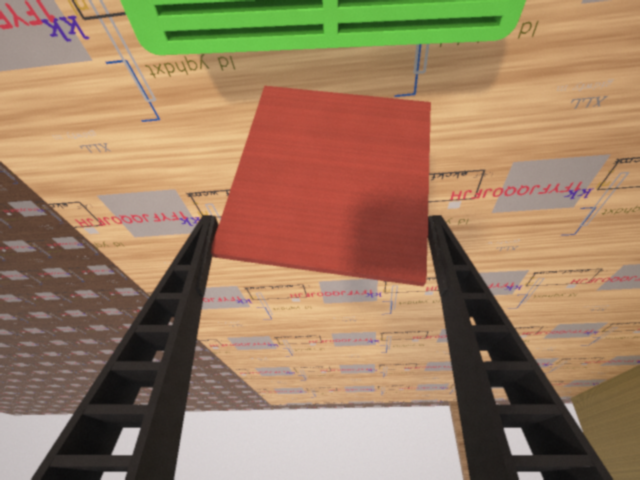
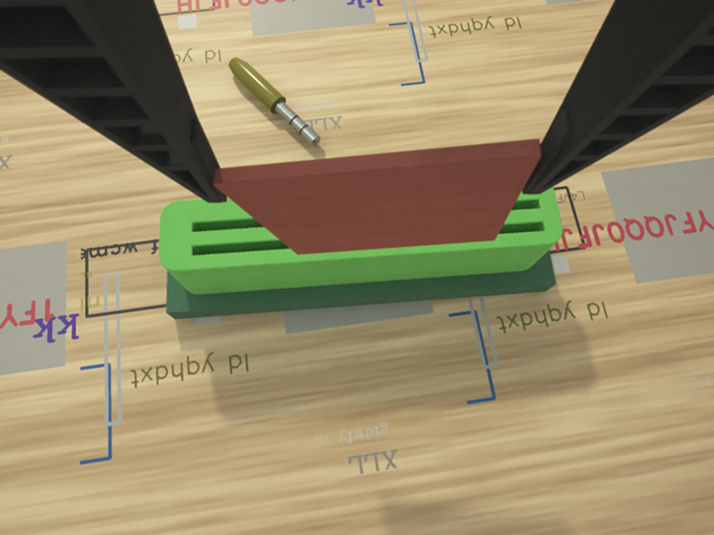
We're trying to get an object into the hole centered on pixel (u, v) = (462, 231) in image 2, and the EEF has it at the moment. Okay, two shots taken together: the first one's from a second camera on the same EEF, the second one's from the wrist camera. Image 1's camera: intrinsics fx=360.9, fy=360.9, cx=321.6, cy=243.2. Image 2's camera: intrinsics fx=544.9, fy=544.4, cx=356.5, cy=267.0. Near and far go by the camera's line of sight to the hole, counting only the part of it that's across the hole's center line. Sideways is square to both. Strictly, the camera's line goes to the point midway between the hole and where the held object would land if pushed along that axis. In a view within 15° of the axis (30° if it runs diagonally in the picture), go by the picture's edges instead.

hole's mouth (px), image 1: [418, 25]
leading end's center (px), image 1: [346, 96]
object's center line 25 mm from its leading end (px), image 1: [337, 143]
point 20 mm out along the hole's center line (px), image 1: [426, 49]
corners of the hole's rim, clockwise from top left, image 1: [338, 23], [502, 16], [499, 26], [338, 33]
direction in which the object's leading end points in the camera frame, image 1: [0.15, -0.88, 0.45]
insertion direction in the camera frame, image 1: [0.00, -0.82, 0.57]
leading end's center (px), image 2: [393, 242]
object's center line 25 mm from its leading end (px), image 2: [388, 224]
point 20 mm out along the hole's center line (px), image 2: [473, 211]
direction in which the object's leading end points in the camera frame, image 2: [0.13, 0.17, 0.98]
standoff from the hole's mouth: 28.5 mm
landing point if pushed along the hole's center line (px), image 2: [387, 268]
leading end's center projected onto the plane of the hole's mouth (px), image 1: [343, 59]

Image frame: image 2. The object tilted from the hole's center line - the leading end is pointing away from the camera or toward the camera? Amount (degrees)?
10.8 deg away

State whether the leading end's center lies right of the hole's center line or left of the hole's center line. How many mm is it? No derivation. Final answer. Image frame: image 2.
21.6 mm left

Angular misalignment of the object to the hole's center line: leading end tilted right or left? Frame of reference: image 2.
right

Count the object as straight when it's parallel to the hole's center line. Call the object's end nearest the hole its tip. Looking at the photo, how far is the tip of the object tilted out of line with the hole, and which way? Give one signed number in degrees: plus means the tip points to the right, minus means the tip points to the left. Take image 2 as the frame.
4.6°

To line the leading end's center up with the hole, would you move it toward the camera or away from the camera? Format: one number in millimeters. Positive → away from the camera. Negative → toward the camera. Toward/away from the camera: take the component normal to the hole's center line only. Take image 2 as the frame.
26.2

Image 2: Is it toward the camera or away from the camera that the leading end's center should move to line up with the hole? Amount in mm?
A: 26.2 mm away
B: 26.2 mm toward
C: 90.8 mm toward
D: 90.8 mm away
A

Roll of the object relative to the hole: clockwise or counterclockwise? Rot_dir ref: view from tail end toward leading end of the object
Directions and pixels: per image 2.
clockwise

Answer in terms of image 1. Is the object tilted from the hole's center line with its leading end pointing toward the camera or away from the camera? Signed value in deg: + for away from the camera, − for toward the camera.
-4.8

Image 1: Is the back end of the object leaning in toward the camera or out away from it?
away
